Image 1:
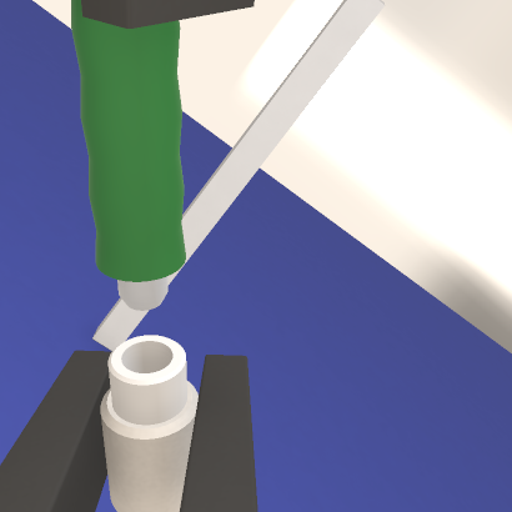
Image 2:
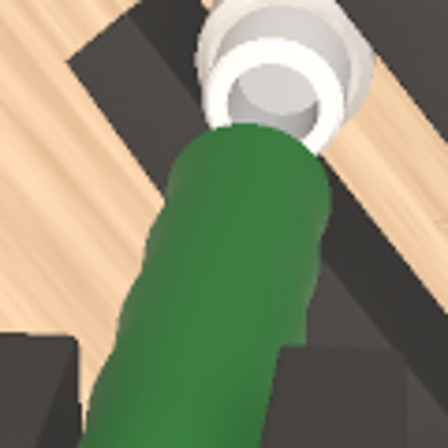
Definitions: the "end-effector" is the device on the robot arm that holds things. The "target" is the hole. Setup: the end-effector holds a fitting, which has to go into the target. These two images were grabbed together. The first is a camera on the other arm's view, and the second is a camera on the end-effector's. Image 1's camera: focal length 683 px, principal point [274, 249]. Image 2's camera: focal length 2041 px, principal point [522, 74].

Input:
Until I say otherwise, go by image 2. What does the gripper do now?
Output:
It's lined up and straight, so slide it straight in.

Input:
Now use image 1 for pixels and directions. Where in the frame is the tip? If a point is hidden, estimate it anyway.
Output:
[144, 300]

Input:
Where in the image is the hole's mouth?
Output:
[147, 356]

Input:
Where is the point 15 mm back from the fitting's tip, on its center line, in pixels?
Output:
[136, 182]

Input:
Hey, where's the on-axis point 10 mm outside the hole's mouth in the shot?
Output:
[142, 288]

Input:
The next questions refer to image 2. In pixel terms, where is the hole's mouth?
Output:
[273, 106]

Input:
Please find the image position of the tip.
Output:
[259, 158]

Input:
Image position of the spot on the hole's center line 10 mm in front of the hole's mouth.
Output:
[256, 169]

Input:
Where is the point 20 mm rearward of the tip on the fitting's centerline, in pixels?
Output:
[217, 312]

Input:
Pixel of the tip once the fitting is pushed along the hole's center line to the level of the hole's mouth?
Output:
[274, 106]

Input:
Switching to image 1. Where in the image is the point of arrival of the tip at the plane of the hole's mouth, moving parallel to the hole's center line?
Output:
[147, 356]

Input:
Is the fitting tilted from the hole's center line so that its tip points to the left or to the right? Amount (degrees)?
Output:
0 degrees
